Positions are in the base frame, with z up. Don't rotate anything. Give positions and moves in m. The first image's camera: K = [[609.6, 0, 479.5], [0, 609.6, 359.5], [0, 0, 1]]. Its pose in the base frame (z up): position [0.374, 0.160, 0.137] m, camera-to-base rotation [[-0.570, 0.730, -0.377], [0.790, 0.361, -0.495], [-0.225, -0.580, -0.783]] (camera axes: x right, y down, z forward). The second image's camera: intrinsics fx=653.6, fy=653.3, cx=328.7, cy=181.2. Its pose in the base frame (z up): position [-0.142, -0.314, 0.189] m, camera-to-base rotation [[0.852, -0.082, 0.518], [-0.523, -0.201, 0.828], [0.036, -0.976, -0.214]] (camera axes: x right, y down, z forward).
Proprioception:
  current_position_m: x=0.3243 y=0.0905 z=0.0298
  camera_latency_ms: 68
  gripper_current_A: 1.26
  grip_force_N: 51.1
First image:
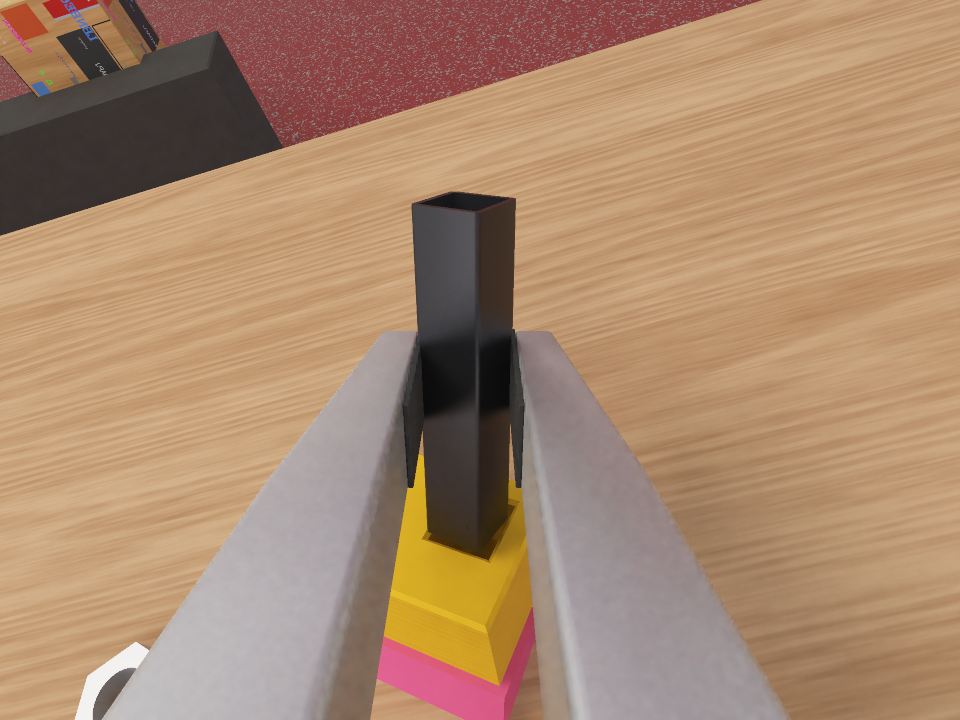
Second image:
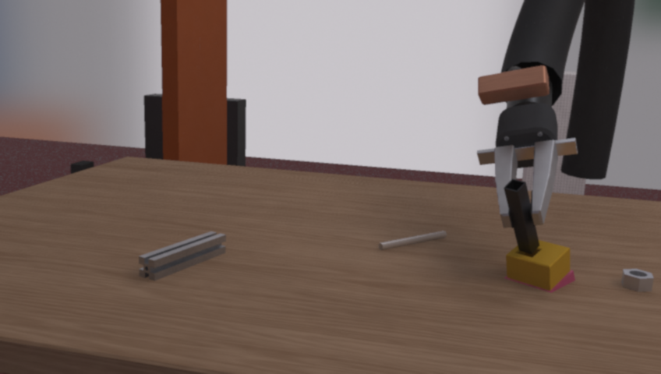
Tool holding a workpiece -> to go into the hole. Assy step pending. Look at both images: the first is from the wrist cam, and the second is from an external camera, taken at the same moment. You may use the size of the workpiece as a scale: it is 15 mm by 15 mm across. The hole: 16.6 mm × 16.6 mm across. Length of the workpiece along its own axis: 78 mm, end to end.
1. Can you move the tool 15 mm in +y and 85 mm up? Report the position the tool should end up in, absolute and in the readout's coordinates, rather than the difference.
x=0.3243 y=0.1055 z=0.1148

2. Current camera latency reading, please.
68 ms
